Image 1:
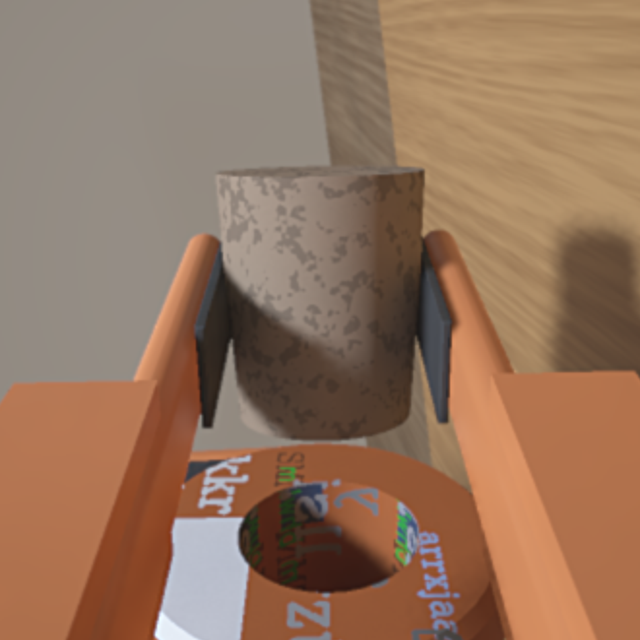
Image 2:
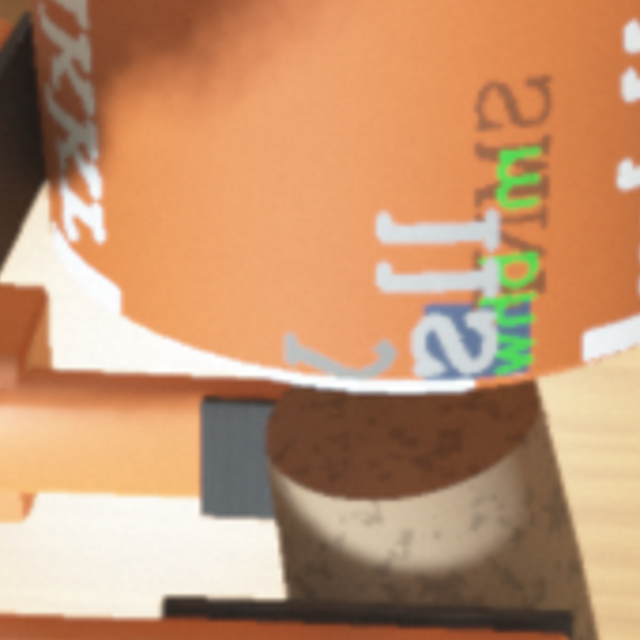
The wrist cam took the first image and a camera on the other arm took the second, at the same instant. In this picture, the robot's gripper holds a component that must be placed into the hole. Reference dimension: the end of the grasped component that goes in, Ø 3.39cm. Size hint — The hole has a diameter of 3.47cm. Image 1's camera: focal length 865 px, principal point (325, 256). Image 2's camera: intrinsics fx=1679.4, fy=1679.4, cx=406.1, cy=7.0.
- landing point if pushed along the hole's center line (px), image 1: (327, 534)
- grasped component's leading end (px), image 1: (325, 410)
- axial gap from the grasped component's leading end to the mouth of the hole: 26 mm
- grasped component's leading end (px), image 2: (402, 411)
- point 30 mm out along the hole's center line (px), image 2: (410, 440)
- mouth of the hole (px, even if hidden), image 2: (410, 197)
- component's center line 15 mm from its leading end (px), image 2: (423, 523)
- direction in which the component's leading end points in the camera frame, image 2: [-0.16, -0.92, -0.35]
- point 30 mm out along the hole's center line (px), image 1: (325, 389)
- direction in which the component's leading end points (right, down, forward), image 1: [0.02, 0.99, 0.15]
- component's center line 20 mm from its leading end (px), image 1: (323, 302)
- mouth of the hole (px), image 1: (328, 531)
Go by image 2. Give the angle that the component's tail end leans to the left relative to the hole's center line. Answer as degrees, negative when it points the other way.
-9
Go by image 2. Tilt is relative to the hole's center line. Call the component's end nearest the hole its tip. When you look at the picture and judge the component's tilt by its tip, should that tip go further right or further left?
The tip should go further right.
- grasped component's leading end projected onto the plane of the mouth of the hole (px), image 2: (401, 197)
